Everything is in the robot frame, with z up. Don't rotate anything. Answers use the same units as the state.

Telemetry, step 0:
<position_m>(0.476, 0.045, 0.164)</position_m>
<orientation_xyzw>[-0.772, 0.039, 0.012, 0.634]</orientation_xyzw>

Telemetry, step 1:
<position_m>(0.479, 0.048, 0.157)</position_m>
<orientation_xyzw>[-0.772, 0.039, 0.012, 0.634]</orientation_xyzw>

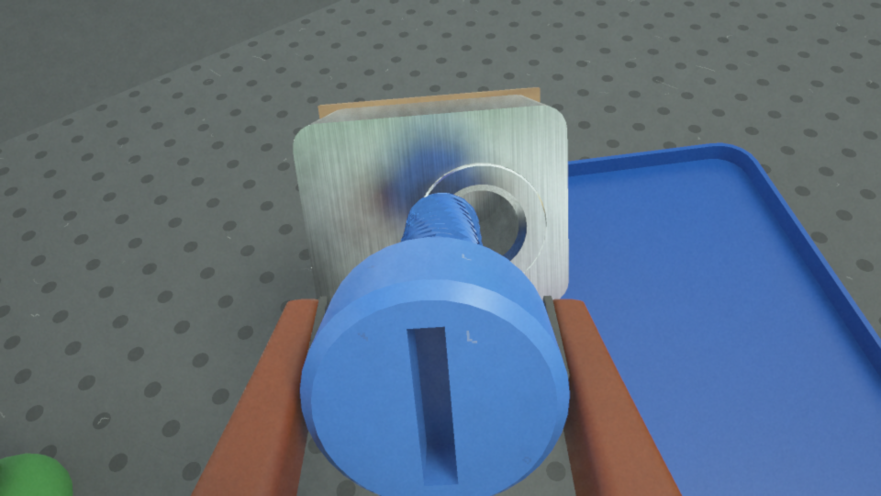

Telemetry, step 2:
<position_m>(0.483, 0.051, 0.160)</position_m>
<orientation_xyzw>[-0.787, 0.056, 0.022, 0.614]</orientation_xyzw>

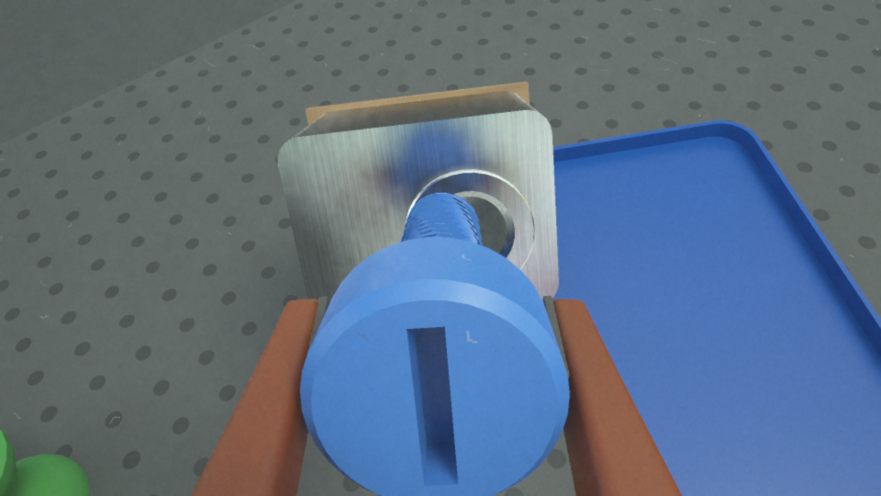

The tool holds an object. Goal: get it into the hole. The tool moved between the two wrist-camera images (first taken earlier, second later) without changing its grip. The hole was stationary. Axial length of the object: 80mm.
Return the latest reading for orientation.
[-0.787, 0.056, 0.022, 0.614]
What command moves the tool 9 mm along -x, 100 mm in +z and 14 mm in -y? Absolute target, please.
(0.474, 0.037, 0.260)
